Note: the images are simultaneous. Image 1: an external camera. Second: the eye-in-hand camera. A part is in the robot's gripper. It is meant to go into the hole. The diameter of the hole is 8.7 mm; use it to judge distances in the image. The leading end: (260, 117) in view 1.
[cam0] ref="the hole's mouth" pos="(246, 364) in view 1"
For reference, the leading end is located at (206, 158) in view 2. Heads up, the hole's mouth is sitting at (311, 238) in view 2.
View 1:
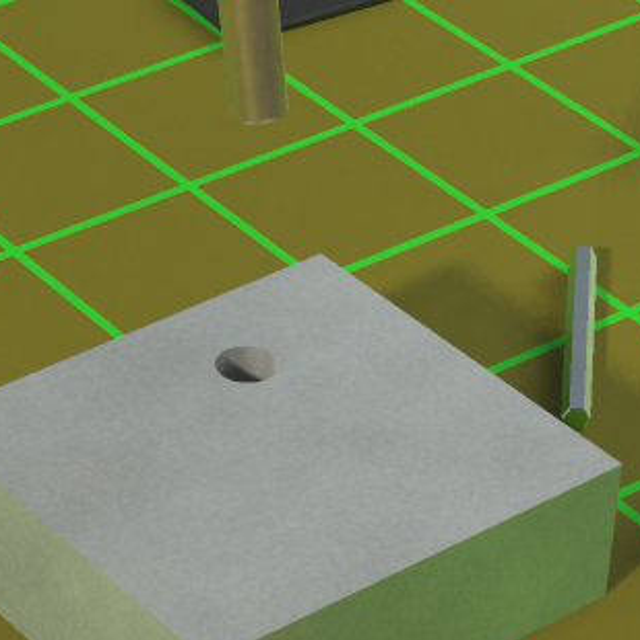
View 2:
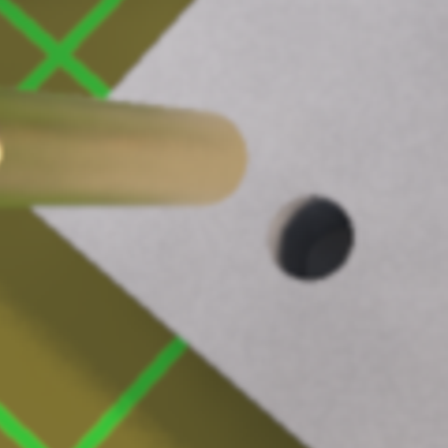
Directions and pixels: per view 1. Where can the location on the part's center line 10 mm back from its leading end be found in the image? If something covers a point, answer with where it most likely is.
(252, 42)
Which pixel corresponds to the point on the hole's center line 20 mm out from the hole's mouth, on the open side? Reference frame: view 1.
(251, 240)
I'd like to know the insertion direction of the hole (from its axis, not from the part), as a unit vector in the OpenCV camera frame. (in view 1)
[0.00, 0.77, 0.64]
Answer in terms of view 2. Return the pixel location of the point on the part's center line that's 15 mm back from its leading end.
(116, 153)
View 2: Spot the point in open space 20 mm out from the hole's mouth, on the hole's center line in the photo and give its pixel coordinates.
(270, 202)
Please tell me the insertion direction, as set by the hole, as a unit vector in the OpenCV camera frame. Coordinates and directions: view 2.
[0.01, 0.22, 0.97]
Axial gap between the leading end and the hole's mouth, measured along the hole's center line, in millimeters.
38 mm
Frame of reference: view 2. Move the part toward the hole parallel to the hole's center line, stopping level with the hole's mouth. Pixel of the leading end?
(296, 235)
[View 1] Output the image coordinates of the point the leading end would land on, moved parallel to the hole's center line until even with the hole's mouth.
(251, 358)
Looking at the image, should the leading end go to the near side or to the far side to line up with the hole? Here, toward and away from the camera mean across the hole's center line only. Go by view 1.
near side
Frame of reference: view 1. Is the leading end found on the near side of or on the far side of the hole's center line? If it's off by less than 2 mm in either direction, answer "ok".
ok
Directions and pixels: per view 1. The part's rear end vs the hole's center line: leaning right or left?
left
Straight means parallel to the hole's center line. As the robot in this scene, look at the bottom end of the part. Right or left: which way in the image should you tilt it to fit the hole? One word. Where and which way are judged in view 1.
left
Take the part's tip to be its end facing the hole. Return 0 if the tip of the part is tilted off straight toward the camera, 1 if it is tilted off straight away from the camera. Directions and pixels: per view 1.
0
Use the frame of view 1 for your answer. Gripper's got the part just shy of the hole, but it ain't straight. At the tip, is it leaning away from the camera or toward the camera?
Toward
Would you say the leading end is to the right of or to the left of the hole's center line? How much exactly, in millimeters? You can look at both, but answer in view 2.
1 mm left
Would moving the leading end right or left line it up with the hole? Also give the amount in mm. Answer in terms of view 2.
1 mm right
